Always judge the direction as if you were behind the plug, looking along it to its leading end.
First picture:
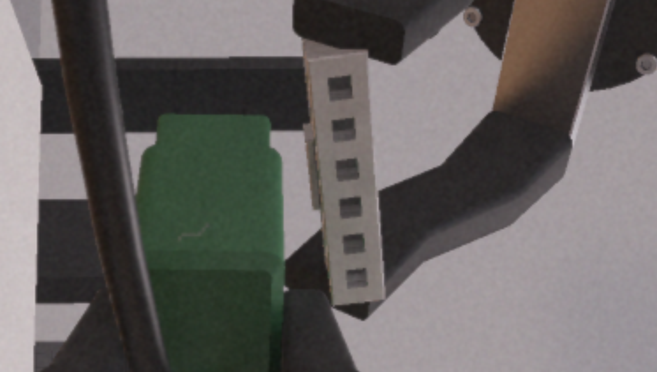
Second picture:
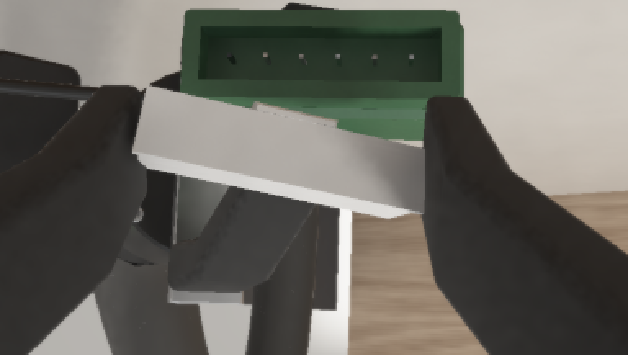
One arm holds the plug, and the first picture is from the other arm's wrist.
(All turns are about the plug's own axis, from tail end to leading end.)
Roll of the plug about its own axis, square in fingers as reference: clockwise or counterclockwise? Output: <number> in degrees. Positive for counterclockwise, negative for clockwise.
-8.7

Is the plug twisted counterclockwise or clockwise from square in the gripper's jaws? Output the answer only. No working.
clockwise
